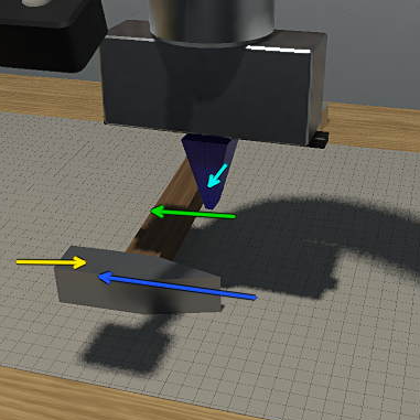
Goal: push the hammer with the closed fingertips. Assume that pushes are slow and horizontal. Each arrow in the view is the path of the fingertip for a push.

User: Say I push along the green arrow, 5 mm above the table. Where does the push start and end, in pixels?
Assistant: From (233, 216) to (153, 211)

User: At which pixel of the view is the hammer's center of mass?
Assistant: (130, 274)

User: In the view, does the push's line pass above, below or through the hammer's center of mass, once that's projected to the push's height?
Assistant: Above it

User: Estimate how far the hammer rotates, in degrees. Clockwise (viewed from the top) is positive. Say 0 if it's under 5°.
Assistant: -22
